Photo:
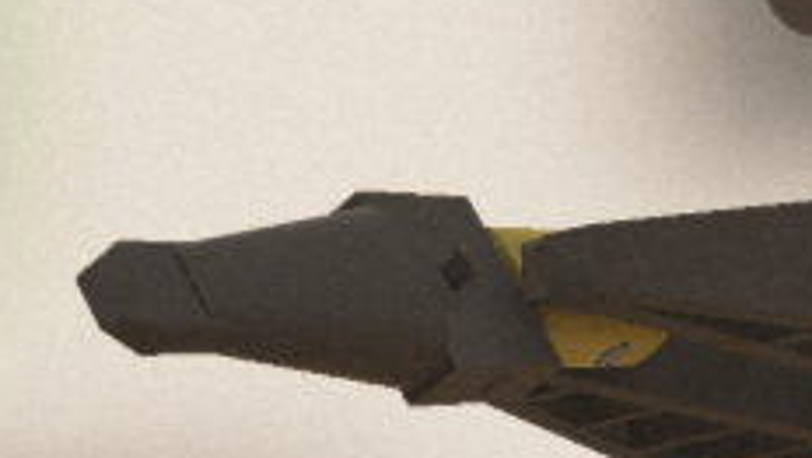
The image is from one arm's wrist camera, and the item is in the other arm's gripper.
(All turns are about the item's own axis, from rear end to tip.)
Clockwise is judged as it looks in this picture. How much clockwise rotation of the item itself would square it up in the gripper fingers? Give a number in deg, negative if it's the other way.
22.4
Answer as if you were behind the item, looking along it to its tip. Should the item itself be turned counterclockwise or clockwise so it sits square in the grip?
counterclockwise
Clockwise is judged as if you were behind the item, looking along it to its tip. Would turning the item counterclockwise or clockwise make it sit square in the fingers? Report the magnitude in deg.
counterclockwise, 22.4°
